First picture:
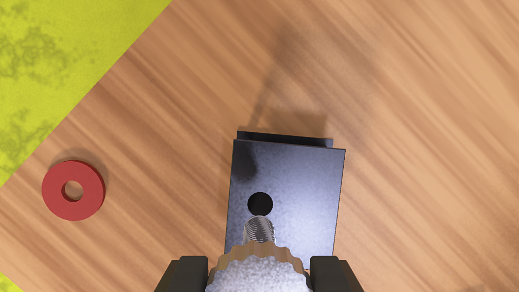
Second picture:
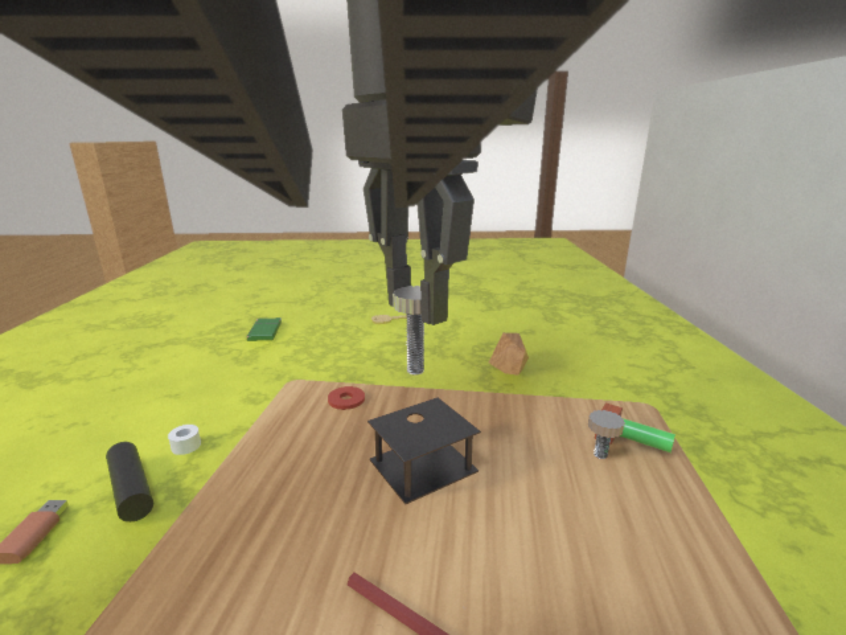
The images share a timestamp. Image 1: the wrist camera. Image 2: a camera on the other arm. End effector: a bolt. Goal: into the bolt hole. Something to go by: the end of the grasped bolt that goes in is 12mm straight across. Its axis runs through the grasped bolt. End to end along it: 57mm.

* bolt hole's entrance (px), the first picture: [260, 204]
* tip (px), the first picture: [258, 229]
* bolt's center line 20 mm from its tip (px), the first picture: [258, 250]
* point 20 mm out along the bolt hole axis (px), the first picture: [260, 218]
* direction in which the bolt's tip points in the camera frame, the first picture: [0.00, -0.15, 0.99]
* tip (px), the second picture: [415, 371]
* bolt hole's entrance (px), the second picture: [415, 417]
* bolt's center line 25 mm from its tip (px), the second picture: [415, 338]
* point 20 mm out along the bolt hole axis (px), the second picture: [415, 393]
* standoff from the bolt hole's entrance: 3.69 cm
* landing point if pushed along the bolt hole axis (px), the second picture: [415, 416]
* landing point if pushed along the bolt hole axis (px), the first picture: [258, 202]
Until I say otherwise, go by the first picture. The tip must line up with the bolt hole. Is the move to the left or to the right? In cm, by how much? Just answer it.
0.06 cm right
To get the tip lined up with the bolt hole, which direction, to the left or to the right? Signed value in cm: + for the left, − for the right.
-0.06
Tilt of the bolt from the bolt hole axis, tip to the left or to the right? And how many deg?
0 degrees
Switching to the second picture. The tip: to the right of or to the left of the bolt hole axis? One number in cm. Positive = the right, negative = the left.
0.05
